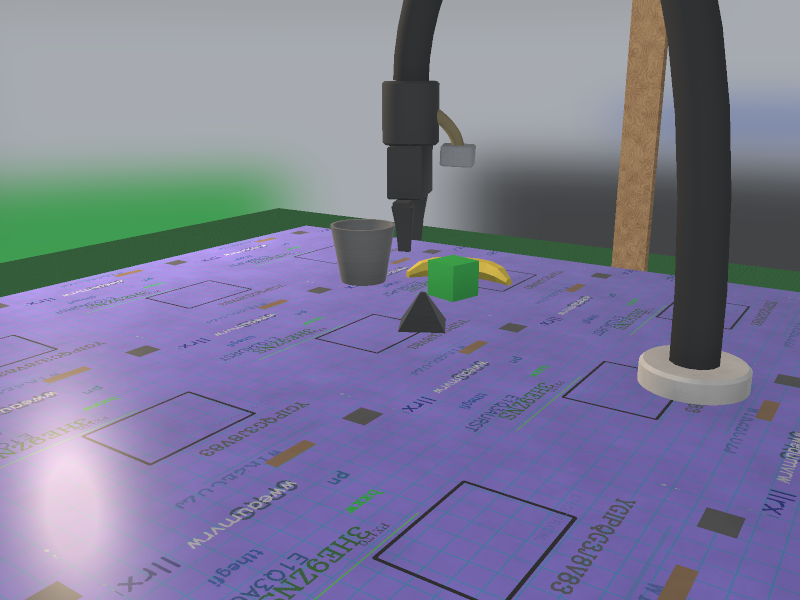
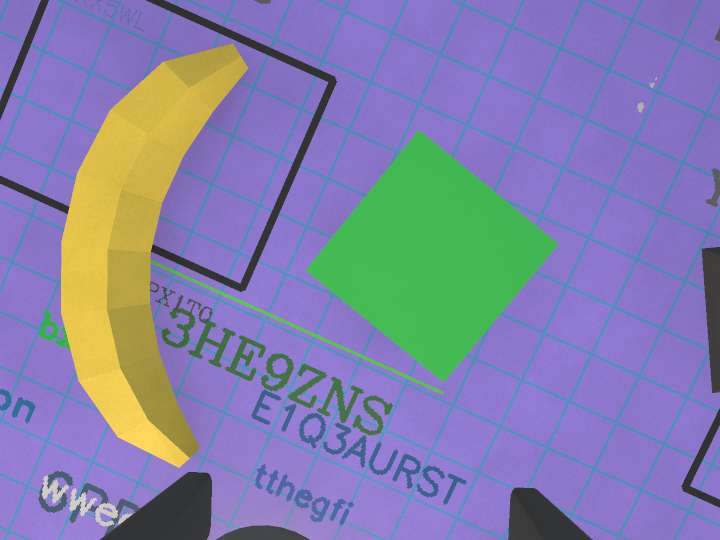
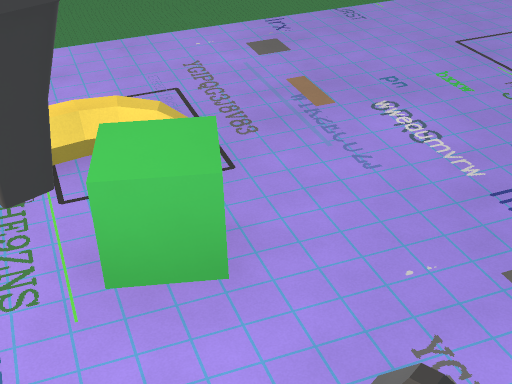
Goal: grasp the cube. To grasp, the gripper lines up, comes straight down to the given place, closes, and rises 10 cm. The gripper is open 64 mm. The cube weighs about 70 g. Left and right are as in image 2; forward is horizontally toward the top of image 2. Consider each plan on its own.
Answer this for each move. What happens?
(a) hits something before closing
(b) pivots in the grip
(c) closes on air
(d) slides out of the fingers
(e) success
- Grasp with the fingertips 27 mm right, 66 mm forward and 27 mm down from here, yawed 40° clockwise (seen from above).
e
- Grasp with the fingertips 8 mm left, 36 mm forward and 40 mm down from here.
a
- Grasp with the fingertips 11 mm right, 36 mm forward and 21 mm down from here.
d
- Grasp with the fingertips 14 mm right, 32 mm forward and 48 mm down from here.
d
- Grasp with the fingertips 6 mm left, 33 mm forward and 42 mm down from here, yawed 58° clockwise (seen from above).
d
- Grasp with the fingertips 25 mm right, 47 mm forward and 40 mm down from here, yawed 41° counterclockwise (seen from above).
e
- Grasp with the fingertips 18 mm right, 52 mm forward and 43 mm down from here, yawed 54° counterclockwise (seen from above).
e
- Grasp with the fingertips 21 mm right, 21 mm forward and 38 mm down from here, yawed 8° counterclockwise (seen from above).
d
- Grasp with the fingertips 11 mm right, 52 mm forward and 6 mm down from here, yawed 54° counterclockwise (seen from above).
c
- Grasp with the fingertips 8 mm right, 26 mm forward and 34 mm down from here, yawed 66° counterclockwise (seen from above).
a
